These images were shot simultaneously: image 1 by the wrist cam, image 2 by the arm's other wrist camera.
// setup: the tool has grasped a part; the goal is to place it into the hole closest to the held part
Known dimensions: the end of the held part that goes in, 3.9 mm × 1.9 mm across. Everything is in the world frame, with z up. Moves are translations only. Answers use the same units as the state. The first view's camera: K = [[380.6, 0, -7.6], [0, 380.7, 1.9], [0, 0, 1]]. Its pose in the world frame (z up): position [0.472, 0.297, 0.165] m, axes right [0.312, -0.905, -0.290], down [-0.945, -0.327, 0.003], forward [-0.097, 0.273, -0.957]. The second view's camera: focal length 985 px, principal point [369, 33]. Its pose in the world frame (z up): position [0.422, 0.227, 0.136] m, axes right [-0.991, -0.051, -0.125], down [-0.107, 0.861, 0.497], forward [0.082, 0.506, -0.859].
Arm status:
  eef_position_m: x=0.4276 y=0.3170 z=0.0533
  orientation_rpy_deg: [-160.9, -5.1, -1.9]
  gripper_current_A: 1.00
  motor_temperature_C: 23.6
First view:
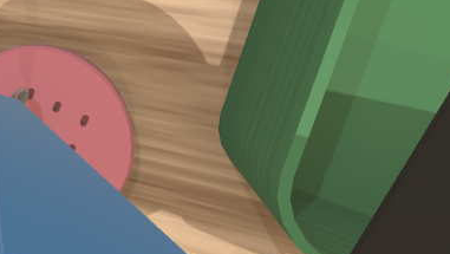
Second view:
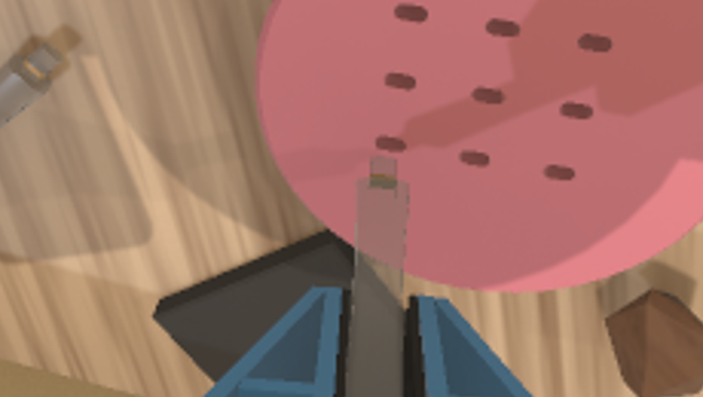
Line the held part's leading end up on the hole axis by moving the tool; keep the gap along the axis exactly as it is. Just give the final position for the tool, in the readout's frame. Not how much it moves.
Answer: x=0.4271 y=0.3157 z=0.0533
